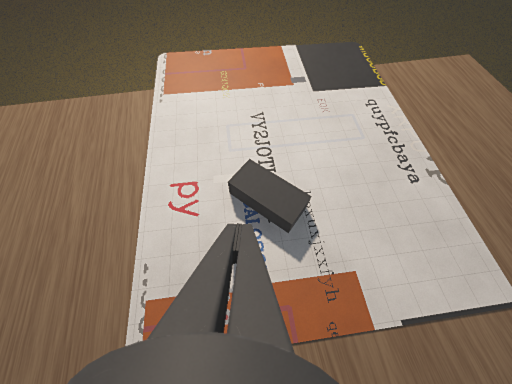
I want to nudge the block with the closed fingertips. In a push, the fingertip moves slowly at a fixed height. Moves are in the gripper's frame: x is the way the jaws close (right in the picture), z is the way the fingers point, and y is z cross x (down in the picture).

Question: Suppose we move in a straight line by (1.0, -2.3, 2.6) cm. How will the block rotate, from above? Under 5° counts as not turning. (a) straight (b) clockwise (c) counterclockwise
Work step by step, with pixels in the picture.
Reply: The push goes from (239, 229) to (253, 188).
In the picture, it goes mostly up.
The center of mass is at (268, 194).
The push's line passes left of the center of mass.
Pushing up, left of the center of mass, turns it clockwise.
Answer: b
